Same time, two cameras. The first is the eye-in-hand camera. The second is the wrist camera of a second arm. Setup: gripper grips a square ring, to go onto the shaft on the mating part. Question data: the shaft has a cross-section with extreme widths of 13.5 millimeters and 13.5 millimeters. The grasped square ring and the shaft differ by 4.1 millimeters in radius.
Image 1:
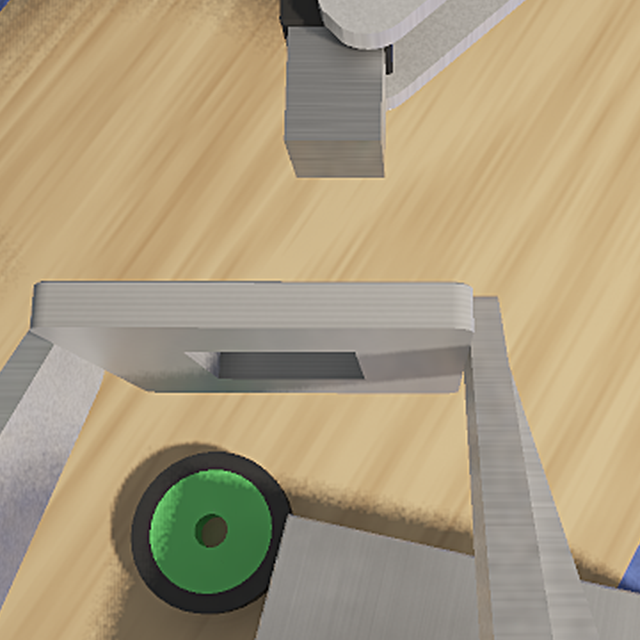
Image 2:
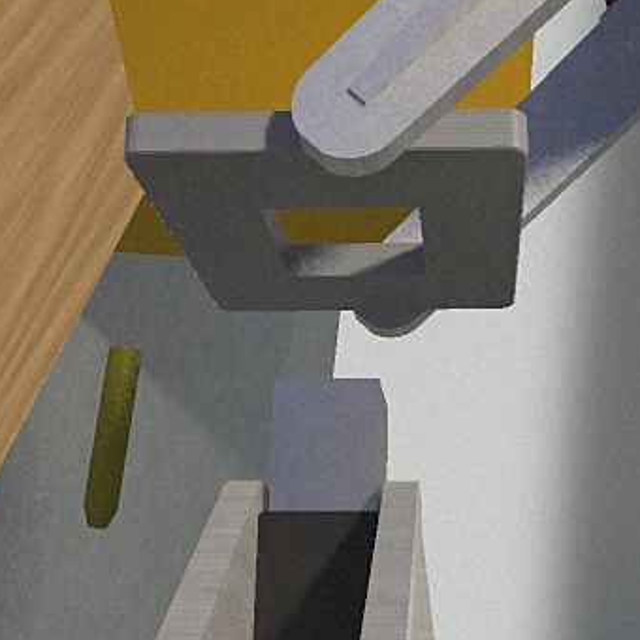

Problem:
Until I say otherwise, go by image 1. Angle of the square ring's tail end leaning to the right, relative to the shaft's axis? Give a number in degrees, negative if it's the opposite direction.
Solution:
0
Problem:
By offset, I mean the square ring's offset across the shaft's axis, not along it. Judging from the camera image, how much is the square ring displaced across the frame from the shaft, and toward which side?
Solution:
7.0 mm toward the left
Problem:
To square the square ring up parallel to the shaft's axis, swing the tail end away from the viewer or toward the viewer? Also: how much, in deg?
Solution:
Toward, 1 degree
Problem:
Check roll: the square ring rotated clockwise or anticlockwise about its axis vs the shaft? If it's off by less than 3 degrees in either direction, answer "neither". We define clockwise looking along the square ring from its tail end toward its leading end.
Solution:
neither
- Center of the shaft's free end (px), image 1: (336, 160)
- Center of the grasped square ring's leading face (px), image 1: (282, 327)
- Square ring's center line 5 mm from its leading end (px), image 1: (281, 363)
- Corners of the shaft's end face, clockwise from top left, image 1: (283, 140), (381, 140), (385, 177), (296, 177)
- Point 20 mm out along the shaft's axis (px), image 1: (333, 292)
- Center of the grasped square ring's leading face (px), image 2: (349, 244)
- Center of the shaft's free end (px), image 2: (334, 394)
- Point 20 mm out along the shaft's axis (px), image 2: (337, 256)
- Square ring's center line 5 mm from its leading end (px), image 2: (349, 212)
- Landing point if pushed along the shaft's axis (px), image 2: (344, 408)
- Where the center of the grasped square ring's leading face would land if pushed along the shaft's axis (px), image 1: (288, 158)
